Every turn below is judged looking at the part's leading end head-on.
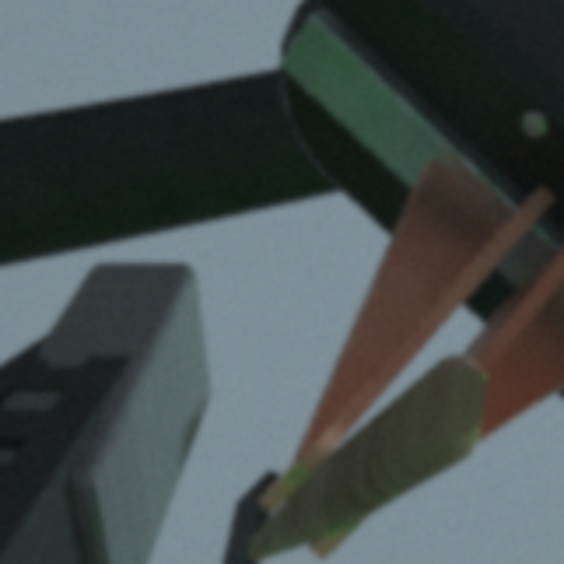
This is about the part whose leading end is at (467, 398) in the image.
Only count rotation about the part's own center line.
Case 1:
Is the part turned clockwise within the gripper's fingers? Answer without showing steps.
no
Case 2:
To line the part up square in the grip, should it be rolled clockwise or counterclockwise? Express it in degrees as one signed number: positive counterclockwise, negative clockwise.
-30
